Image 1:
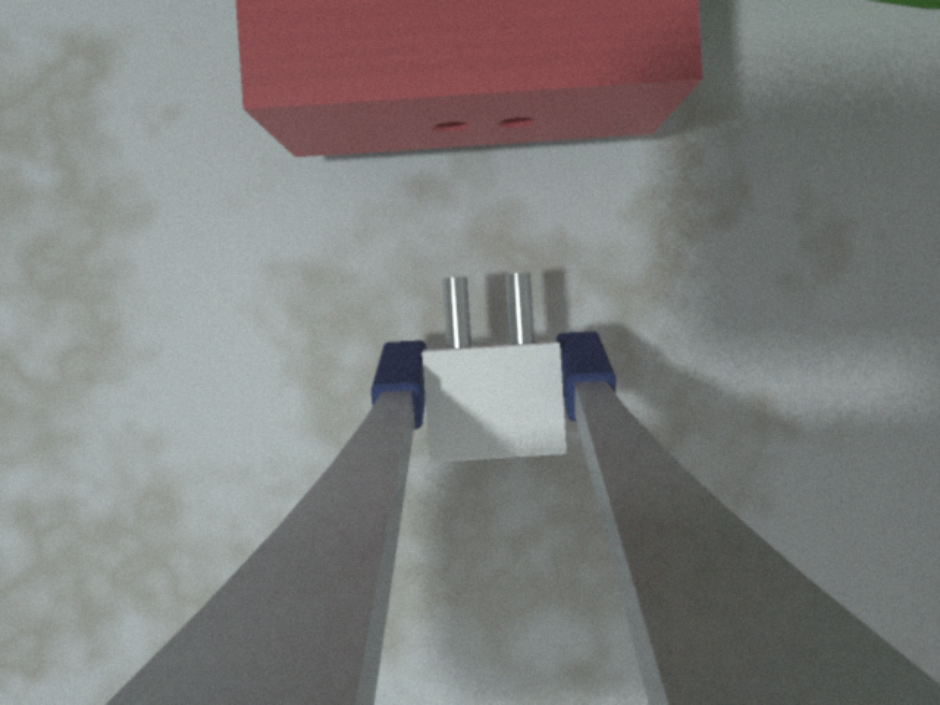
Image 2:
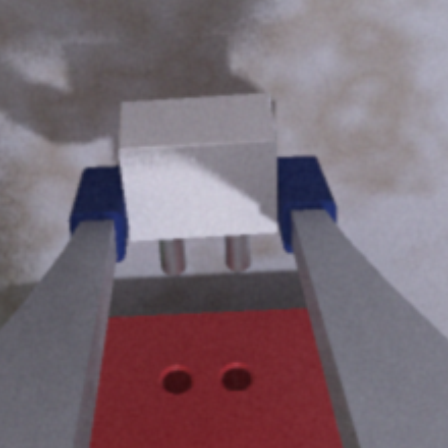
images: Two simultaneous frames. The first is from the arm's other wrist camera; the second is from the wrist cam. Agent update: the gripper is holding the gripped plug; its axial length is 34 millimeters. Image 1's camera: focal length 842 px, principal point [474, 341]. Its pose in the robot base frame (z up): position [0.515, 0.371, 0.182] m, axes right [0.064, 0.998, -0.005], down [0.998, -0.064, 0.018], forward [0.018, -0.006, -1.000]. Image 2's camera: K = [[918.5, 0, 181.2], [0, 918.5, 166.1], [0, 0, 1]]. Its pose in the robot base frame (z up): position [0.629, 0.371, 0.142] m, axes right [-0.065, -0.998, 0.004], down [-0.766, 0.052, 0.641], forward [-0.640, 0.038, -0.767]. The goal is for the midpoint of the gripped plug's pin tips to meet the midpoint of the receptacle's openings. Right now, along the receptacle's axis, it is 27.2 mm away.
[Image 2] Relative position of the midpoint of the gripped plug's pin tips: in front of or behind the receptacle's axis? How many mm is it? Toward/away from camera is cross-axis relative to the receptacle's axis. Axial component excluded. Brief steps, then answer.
Image 2: leading end at [206, 264], receptacle at [206, 378]
Image 1: leading end at [486, 275], receptacle at [484, 124]
Let g be the gap along the axis, d the offset away from image 2's camera, and s the offset to the right in image 2
s ≈ 1.4 mm
In image 2 it looks 20.6 mm out along the axis: 0.6 g + 0.8 d - 0.01 s = 20.6
In image 1 it looks 27.7 mm out along the axis: 0.97 g + 0.23 d = 27.7
Solving: g = 27.3 mm, d = 5.3 mm
So: behind, 5.3 mm
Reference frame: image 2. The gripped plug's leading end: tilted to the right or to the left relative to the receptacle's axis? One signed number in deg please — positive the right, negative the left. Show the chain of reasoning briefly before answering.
Leading end at [206, 264]
30 mm back along its center line: [197, 137]
If it were straight, that would be at [197, 137]
The difference has a component of 0.0 px to the right
At about 6.07 px/mm, that's 0.0 / 6.07 = 0.0 mm
Its rear end leans asin(0.0 / 30) = 0° that way
So: 0
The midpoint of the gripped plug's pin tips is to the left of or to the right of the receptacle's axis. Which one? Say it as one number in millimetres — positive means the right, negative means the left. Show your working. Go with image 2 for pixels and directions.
Leading end at [206, 264], receptacle at [206, 378]
Gap along the axis ≈ 27.2 mm
Pushed straight in, it lands at [212, 357]
Its miss has a component of 7.1 px to the right
Scale that way ≈ 4.94 px/mm
Offset = 7.1 / 4.94 = 1.4 mm
So: 1.4
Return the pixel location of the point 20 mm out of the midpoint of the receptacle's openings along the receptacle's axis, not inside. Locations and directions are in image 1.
[491, 234]
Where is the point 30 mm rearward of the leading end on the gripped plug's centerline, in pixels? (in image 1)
[496, 433]
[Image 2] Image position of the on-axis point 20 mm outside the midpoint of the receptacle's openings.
[201, 312]
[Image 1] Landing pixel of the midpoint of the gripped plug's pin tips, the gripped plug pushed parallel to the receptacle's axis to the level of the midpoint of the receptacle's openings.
[477, 131]
